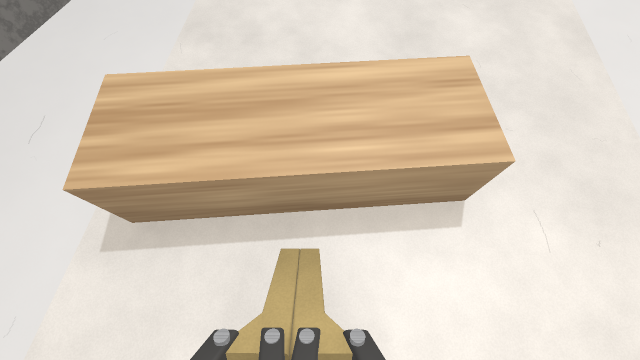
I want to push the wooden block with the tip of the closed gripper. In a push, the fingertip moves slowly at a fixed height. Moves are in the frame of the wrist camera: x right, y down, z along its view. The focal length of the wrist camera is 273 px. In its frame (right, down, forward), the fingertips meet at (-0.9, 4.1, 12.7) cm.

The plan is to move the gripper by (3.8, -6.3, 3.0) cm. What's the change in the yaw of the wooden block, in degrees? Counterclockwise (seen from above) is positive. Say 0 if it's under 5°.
26
